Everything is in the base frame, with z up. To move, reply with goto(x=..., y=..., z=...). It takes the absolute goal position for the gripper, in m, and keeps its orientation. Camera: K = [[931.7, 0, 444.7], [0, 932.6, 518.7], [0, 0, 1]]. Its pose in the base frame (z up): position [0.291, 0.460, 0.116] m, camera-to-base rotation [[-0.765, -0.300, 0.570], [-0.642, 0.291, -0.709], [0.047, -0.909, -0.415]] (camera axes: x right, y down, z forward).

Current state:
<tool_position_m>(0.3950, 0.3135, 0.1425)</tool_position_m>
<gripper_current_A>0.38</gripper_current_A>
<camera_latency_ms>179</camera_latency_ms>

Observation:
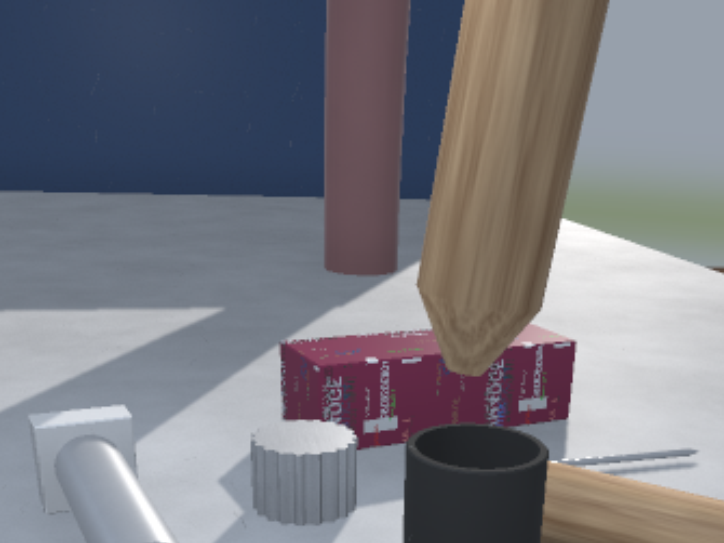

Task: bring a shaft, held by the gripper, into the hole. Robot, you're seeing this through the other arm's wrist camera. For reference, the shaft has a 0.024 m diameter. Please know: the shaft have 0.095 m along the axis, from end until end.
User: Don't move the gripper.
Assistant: goto(x=0.3950, y=0.3135, z=0.1425)
